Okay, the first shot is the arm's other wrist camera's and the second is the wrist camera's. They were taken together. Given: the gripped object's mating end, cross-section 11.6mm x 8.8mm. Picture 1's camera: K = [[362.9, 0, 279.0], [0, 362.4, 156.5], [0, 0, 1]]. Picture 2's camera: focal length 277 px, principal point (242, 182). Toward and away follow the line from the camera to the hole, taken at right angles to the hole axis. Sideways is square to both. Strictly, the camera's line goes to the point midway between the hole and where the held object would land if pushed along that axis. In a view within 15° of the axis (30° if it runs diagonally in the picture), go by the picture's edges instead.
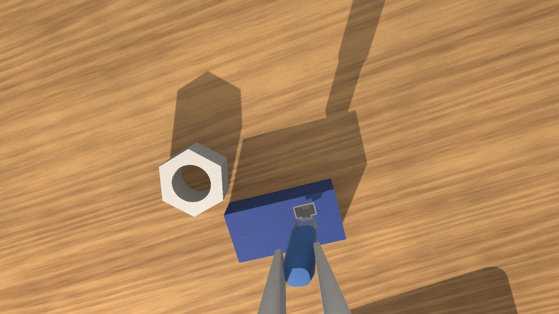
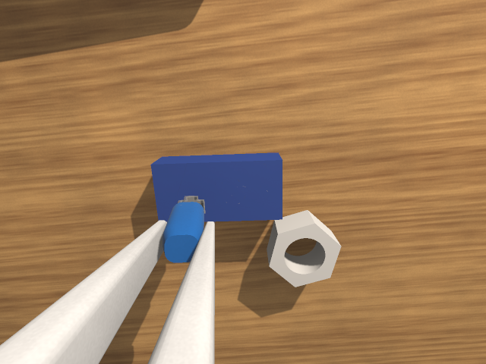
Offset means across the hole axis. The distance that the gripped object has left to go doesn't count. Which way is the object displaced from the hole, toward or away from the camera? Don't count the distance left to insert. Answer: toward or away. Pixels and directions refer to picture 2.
toward
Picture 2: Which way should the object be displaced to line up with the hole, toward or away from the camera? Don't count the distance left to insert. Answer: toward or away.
away
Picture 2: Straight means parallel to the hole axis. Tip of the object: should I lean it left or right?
Right.
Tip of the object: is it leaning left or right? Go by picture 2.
Left.
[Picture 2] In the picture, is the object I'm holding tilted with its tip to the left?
Yes
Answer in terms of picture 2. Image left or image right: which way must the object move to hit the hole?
Image right
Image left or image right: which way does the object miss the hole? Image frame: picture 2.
Image left
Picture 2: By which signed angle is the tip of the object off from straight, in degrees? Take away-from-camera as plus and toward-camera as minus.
+7°
